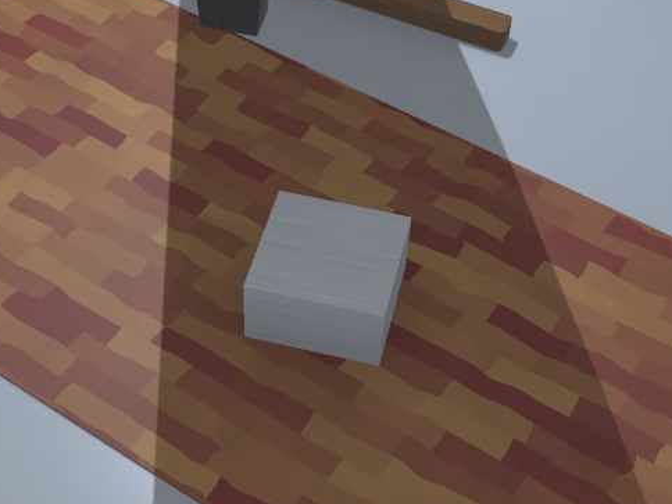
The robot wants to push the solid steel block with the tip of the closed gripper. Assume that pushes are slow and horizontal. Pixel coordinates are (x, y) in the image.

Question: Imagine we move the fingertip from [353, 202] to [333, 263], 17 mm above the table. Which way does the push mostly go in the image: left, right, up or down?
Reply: down

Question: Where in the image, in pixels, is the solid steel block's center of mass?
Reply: [328, 276]

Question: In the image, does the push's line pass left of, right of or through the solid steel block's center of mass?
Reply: Through it

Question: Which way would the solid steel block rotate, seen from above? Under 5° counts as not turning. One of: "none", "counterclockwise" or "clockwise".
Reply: none
